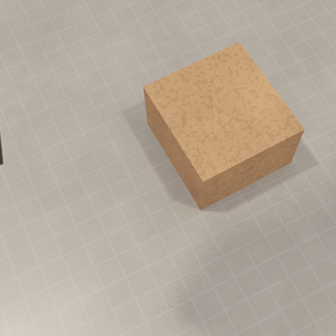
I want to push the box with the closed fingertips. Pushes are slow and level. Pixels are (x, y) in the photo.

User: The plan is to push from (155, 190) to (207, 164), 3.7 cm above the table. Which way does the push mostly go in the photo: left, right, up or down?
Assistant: right

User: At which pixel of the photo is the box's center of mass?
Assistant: (220, 126)

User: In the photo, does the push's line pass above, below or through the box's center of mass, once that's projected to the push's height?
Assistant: Below it

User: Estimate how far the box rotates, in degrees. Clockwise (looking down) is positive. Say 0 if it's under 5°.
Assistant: -13
